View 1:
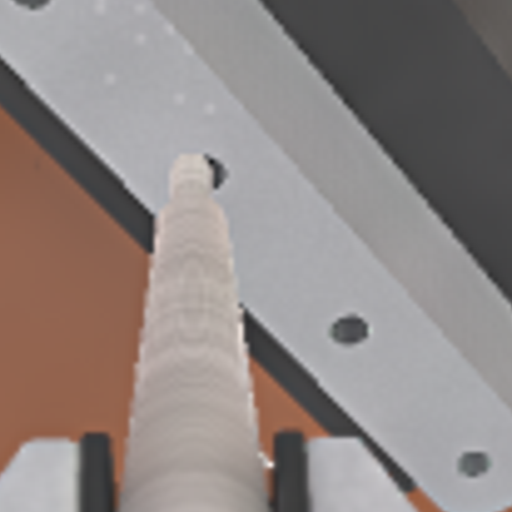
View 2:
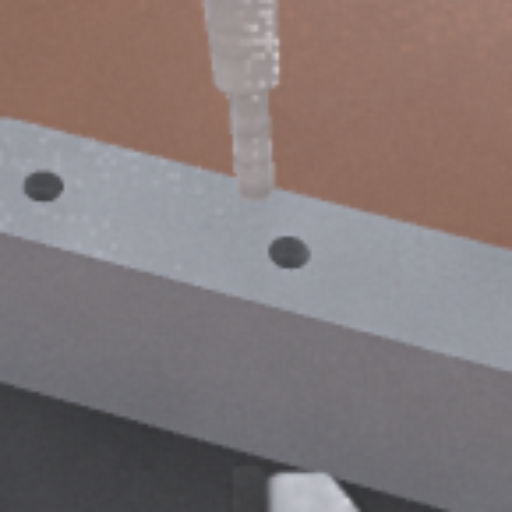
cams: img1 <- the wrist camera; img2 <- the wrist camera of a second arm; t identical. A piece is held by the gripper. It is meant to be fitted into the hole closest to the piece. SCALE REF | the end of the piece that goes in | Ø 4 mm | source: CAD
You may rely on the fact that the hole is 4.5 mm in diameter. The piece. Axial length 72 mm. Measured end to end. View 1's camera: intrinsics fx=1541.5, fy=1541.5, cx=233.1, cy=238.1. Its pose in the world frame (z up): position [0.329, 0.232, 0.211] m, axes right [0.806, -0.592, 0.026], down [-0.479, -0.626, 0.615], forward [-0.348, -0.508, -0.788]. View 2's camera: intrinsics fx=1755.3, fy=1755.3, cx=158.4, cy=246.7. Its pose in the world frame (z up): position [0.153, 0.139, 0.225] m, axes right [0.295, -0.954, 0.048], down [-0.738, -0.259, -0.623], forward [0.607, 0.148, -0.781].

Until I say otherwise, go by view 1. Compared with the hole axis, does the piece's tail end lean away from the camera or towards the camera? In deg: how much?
15° towards

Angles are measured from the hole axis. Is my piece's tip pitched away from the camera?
Yes.

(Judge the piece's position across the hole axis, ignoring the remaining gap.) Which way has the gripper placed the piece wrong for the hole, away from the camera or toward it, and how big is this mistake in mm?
Toward the camera, 5.0 mm.

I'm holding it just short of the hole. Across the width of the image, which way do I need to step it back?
To the right.

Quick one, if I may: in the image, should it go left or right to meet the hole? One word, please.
right

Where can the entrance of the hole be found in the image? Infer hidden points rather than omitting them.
[204, 174]

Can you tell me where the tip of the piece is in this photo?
[191, 170]

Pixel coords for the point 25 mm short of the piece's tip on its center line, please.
[192, 273]

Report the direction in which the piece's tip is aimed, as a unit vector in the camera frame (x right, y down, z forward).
[-0.03, -0.40, 0.92]

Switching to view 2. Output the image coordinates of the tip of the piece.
[256, 191]

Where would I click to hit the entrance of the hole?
[289, 252]

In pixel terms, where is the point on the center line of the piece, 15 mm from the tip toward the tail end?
[246, 74]

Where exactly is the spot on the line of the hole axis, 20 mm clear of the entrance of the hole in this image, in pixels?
[310, 127]

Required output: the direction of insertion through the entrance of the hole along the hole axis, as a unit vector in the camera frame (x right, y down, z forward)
[-0.05, 0.62, 0.78]

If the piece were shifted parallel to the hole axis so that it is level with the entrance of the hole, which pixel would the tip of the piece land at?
[250, 228]

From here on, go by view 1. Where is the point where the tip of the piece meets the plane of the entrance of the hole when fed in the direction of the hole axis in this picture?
[191, 136]
